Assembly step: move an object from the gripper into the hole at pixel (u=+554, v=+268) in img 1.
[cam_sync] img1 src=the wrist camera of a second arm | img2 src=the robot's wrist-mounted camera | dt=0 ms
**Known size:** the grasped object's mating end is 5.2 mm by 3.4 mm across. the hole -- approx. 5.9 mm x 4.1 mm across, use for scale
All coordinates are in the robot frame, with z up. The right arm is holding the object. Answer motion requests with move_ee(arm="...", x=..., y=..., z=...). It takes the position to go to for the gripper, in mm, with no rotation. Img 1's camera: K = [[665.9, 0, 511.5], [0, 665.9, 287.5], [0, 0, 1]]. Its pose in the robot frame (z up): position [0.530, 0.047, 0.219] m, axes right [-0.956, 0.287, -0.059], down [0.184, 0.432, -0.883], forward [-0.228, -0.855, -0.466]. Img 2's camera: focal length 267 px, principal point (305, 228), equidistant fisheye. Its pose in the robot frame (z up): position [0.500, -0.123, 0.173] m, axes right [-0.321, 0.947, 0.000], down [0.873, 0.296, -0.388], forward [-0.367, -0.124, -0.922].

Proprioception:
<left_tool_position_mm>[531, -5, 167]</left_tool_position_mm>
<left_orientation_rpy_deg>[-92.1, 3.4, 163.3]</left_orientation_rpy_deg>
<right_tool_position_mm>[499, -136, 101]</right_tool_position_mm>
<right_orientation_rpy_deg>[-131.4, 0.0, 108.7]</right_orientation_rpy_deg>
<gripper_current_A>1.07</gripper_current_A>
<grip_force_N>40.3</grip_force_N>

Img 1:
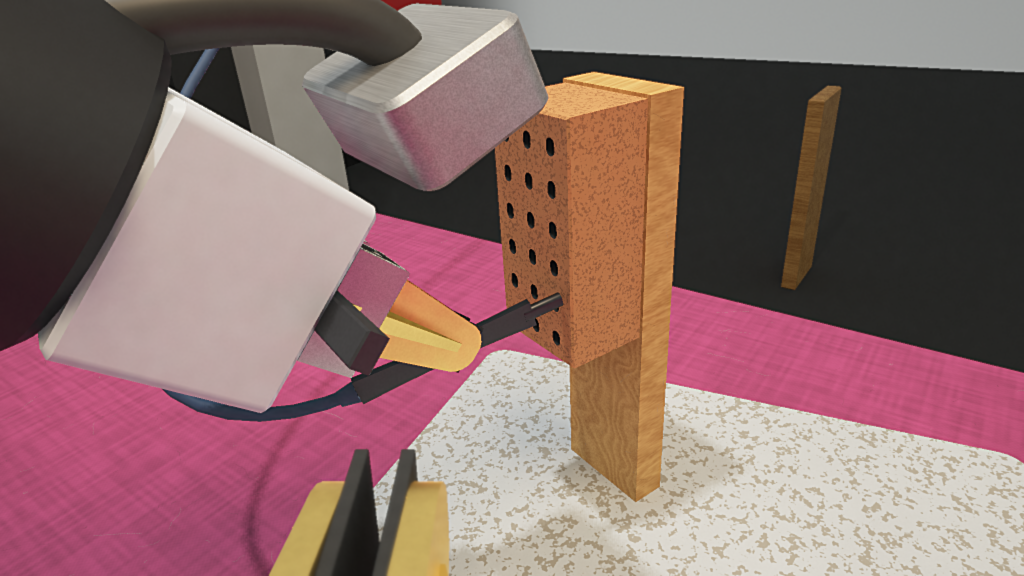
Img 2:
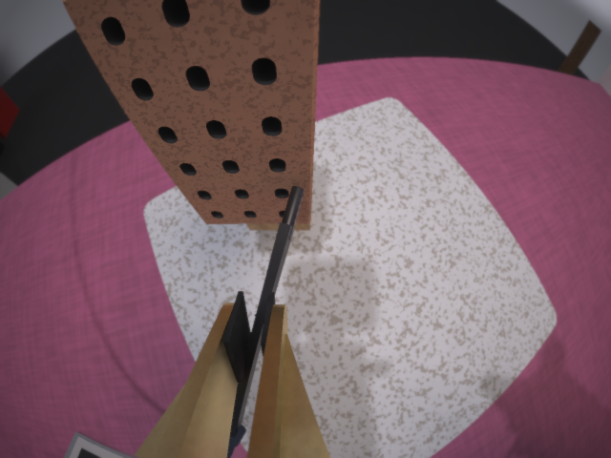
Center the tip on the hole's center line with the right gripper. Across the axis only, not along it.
move_ee(arm="right", x=501, y=-141, z=110)
